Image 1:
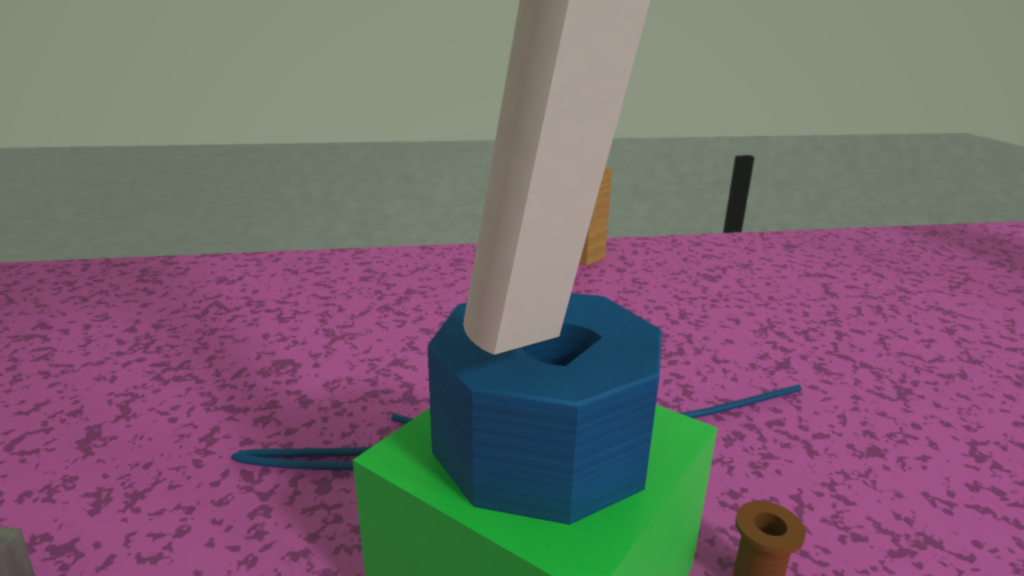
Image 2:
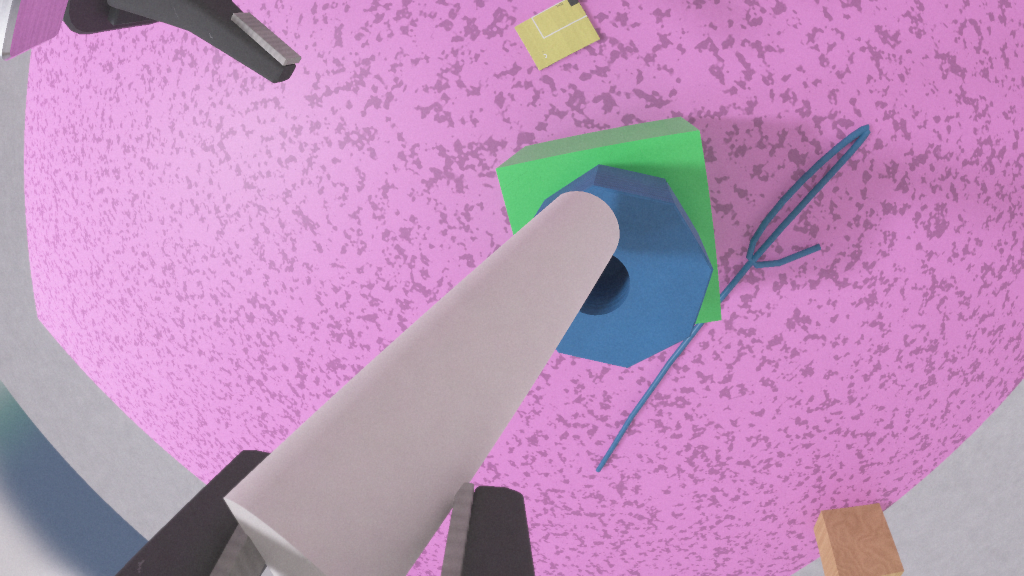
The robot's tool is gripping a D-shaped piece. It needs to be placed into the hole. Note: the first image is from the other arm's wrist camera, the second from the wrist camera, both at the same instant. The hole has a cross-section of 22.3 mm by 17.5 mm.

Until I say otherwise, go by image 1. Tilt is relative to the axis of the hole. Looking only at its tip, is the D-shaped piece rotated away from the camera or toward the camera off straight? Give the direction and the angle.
Away from the camera, 6°
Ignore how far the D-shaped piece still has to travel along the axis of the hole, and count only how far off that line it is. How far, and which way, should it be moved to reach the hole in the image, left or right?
12.6 mm right
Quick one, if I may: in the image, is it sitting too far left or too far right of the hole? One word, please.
left
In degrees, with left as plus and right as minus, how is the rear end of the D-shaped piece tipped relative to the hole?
-10°
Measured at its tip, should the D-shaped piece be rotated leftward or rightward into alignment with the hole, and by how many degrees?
Rightward, 10°
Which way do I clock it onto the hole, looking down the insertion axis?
Counterclockwise
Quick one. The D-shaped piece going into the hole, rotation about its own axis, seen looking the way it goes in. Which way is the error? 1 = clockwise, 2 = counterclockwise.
1
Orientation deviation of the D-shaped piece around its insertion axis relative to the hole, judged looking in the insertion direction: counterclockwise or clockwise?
clockwise
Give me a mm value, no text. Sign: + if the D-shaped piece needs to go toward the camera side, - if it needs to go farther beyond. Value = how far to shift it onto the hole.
-17.9
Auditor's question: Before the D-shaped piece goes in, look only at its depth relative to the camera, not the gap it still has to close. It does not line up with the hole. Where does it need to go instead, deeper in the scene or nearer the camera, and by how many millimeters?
Deeper in the scene, 17.9 mm
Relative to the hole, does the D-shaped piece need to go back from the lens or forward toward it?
Back from the lens, 17.9 mm.
